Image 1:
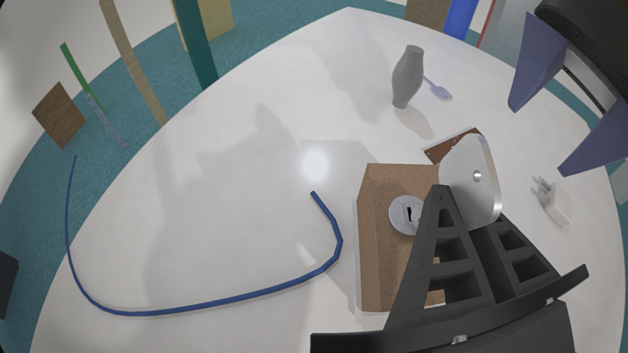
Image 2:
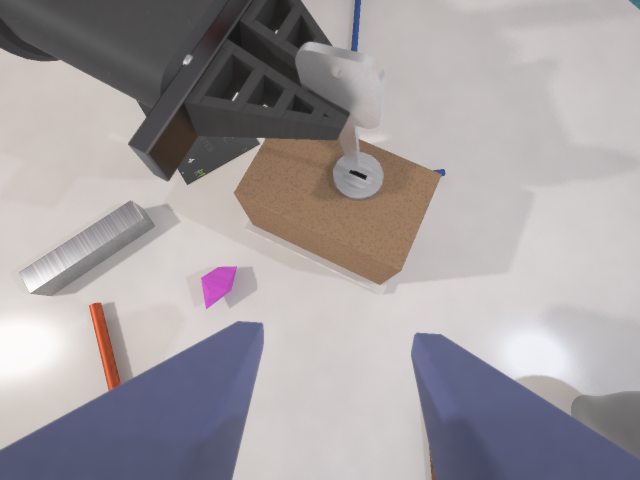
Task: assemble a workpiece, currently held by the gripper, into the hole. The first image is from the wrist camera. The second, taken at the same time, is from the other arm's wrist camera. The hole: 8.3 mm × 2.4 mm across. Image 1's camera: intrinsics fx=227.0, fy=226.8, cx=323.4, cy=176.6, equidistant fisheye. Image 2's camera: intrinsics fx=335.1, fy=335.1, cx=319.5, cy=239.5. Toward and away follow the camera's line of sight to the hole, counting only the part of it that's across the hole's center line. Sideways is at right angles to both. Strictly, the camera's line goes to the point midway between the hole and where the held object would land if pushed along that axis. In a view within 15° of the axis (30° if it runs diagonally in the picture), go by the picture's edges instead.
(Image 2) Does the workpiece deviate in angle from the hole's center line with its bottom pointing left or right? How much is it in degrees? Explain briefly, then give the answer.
Bottom at (351, 167)
50 mm back along its center line: (340, 82)
If it were straight, that would be at (368, 92)
The difference has a component of 30.0 px left
At about 3.25 px/mm, that's 30.0 / 3.25 = 9.2 mm
Its top leans asin(9.2 / 50) = 11° that way, so its bottom points right
Final answer: right, 11°
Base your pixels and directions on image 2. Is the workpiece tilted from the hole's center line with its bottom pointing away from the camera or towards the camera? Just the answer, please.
towards
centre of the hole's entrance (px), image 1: (410, 214)
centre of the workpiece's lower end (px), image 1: (413, 218)
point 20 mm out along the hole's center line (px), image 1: (424, 196)
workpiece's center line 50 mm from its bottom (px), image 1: (470, 183)
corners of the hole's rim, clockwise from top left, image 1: (406, 207), (410, 206), (413, 221), (409, 221)
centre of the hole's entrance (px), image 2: (358, 174)
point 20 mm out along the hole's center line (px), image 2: (364, 152)
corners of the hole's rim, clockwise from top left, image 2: (351, 168), (367, 175), (365, 180), (348, 172)
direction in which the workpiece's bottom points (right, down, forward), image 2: [0.16, 0.33, 0.93]
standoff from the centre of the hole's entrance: 3.2 mm
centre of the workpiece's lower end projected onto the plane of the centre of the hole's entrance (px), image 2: (351, 171)
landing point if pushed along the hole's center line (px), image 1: (410, 220)
